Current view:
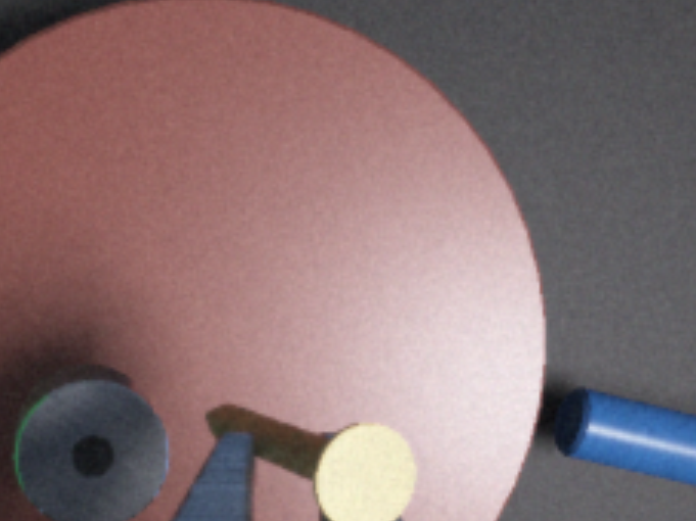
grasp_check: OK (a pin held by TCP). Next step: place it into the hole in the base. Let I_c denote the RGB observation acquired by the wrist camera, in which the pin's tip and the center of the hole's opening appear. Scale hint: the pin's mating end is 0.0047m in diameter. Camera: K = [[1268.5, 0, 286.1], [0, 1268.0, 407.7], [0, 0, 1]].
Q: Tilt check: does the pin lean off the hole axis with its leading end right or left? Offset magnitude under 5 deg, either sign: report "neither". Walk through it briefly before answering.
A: Leading end at x=207, y=414
30 mm back along its center line: x=308, y=455
If it were straight, that would be at x=247, y=465
The difference has a component of 61.7 px right
At about 9.69 px/mm, that's 61.7 / 9.69 = 6.4 mm
Its back end leans asin(6.4 / 30) = 12° that way, so its leading end points left
Answer: Left
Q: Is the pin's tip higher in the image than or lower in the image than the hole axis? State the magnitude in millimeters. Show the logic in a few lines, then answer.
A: Leading end at x=207, y=414, hole at x=92, y=456
Gap along the axis ≈ 3.9 mm
Pushed straight in, it lands at x=203, y=409
Its miss has a component of 42.8 px up in the image
Scale that way ≈ 7.81 px/mm
Offset = 42.8 / 7.81 = 5.5 mm
Answer: Higher, 5.5 mm
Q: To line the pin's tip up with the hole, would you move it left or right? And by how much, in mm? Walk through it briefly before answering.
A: Leading end at x=207, y=414, hole at x=92, y=456
Gap along the axis ≈ 3.9 mm
Pushed straight in, it lands at x=203, y=409
Its miss has a component of 111.0 px right
Scale that way ≈ 7.97 px/mm
Offset = 111.0 / 7.97 = 13.9 mm
Answer: Left, 13.9 mm
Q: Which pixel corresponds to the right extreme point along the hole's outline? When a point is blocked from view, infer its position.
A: x=114, y=455
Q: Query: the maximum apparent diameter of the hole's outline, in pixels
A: 43 px
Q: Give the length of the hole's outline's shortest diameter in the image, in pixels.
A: 41 px
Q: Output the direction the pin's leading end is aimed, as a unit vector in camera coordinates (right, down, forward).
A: [-0.40, -0.13, 0.91]
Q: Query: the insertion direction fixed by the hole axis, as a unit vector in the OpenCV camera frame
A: [-0.20, -0.16, 0.97]
